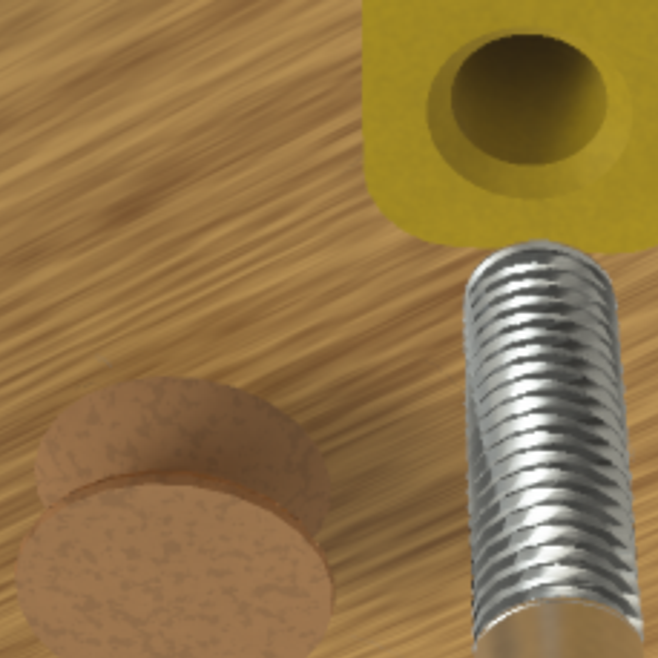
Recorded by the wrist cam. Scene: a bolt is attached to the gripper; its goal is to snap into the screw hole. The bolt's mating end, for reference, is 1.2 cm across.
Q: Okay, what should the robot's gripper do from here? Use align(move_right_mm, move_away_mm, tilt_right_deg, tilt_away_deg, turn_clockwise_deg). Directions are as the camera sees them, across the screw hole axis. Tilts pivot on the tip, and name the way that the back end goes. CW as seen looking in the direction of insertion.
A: align(0.0, -0.3, 0, 0, 0)
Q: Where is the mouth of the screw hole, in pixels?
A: (530, 115)
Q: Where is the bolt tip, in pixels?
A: (539, 296)
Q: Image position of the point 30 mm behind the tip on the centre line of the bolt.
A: (554, 574)
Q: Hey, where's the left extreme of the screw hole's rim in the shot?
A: (451, 117)
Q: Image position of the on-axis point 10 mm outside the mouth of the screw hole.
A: (534, 190)
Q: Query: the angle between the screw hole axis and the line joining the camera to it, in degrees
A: 36°
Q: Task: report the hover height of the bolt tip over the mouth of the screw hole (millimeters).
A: 23 mm
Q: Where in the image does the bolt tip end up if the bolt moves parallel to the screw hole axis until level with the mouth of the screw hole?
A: (530, 119)
